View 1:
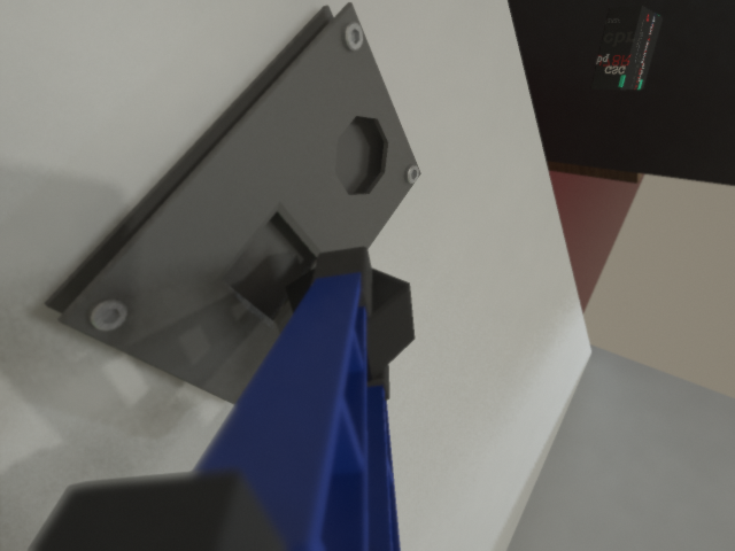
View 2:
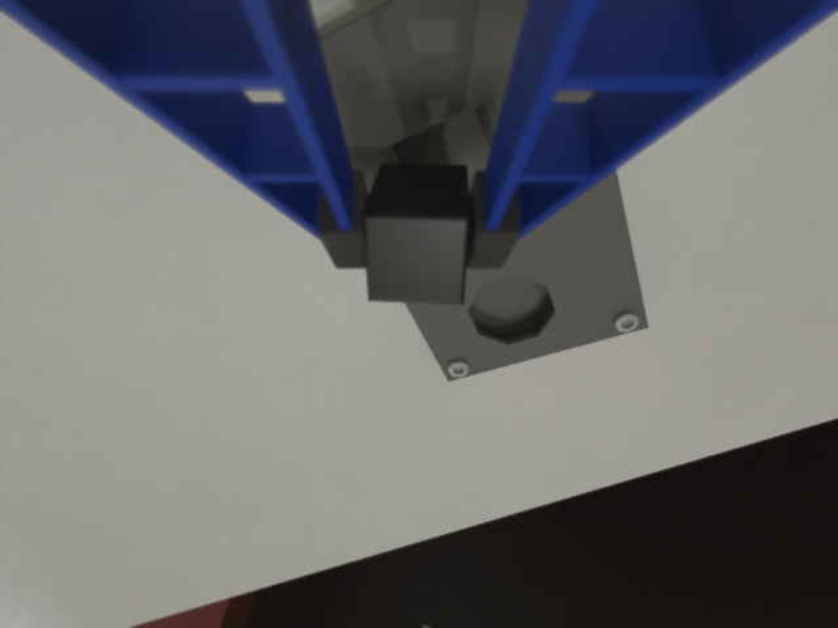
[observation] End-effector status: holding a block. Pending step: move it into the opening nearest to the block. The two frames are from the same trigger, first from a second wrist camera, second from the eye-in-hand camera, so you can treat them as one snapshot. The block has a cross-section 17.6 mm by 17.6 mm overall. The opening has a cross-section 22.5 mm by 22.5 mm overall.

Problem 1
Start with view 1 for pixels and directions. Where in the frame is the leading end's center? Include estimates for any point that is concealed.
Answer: [317, 295]
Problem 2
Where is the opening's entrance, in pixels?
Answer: [277, 269]
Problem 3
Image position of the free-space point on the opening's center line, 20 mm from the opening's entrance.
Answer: [327, 293]
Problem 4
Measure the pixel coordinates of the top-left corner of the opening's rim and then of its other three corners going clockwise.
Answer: [279, 211], [320, 260], [274, 322], [223, 280]
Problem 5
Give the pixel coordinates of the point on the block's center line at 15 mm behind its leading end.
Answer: [357, 316]
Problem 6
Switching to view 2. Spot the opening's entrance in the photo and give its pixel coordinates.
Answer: [454, 172]
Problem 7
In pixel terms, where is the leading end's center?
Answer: [423, 203]
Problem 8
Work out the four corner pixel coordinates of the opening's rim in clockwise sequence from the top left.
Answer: [389, 146], [485, 104], [517, 197], [429, 230]
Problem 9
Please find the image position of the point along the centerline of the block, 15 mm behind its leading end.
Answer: [419, 234]
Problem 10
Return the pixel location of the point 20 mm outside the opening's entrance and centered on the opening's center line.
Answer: [454, 209]
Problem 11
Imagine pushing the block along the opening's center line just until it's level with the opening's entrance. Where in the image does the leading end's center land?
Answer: [426, 184]
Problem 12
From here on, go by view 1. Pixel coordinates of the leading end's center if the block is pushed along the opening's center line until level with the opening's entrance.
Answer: [291, 283]
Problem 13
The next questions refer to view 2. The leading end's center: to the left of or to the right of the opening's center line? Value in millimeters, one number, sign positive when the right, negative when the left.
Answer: -6
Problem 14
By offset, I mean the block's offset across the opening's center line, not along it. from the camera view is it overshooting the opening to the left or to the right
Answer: to the left
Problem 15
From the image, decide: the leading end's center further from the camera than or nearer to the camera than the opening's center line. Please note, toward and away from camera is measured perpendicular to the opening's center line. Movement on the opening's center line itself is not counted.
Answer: Further
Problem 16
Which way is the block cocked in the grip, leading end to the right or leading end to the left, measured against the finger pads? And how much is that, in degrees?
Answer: 4 degrees right
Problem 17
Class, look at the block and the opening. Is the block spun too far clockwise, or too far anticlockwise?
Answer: clockwise
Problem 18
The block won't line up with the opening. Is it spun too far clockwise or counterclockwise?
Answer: It's spun 24° too far clockwise.
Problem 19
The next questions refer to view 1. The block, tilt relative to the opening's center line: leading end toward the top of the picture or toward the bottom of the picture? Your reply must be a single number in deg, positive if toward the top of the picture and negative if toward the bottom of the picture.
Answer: 1
